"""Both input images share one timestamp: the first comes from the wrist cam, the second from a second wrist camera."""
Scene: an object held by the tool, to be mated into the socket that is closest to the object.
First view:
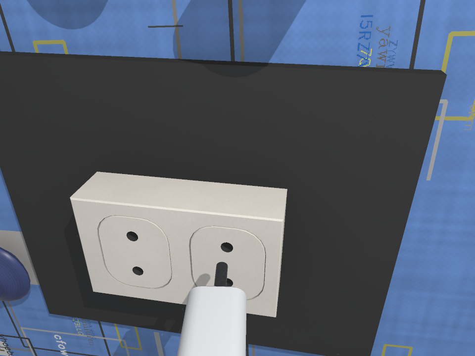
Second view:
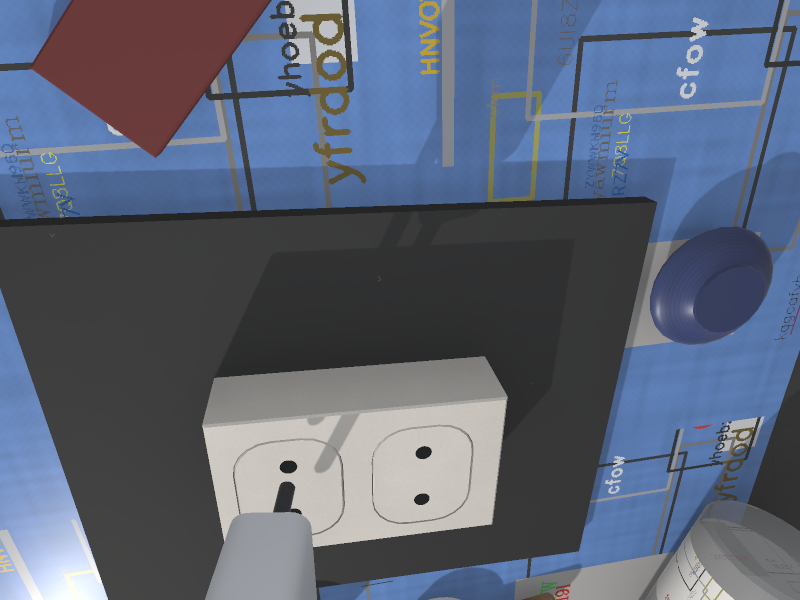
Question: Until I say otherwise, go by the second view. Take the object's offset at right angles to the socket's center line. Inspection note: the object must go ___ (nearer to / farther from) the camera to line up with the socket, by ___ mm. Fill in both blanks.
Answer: Farther from, 1 mm

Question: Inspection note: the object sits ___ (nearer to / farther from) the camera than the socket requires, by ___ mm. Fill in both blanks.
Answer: Nearer to, 1 mm

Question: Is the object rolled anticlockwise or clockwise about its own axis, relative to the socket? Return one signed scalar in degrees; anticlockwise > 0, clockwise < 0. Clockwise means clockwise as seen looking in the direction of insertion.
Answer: 0.0

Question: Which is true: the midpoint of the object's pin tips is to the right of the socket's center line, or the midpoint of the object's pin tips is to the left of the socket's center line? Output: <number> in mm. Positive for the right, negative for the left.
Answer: 0

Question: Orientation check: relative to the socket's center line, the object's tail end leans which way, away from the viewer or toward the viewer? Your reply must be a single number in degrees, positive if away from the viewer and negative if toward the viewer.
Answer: -2.0

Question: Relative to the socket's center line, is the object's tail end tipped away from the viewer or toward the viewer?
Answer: Toward

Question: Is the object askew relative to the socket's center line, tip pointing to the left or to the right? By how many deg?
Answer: 8.1° right

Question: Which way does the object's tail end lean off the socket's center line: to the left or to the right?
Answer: Left
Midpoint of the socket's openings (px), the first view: (227, 265)
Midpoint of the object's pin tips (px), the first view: (222, 282)
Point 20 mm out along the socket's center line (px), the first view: (216, 302)
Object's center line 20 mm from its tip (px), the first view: (218, 326)
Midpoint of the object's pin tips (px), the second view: (290, 512)
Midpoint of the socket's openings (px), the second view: (291, 491)
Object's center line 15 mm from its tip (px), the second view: (280, 557)
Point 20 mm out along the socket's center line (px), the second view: (289, 548)
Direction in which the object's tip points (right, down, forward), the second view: [-0.02, -0.40, 0.92]
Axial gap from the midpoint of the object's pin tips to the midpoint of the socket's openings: 9 mm
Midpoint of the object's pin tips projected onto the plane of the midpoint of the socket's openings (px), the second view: (290, 489)
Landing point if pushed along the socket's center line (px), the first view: (227, 267)

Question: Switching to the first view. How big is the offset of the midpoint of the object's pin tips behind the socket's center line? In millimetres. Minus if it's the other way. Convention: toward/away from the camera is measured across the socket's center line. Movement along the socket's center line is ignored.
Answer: 1
